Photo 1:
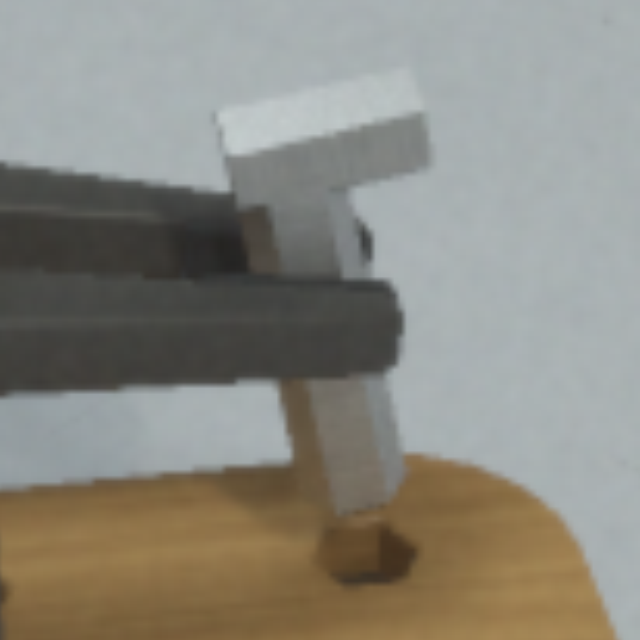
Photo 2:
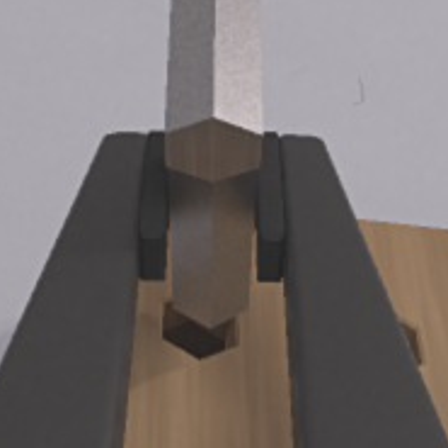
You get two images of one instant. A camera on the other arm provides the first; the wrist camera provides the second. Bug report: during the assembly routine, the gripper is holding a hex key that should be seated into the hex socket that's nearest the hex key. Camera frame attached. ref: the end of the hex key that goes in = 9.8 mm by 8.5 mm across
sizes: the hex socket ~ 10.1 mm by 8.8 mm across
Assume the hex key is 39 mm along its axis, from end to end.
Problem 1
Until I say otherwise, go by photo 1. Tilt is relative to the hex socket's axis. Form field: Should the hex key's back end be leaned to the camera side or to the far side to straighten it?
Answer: The back end should be leaned 7.6° to the camera side.
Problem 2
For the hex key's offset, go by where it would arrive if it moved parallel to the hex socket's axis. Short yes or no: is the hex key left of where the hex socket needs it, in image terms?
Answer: Yes
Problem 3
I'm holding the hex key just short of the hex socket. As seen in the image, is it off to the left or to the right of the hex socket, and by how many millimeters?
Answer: To the left, 1.0 mm
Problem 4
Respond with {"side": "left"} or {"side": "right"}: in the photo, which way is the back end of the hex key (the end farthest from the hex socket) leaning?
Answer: {"side": "left"}
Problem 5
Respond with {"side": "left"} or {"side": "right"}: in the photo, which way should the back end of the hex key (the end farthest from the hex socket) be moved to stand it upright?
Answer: {"side": "right"}
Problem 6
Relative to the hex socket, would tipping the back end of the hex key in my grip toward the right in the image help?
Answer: Yes
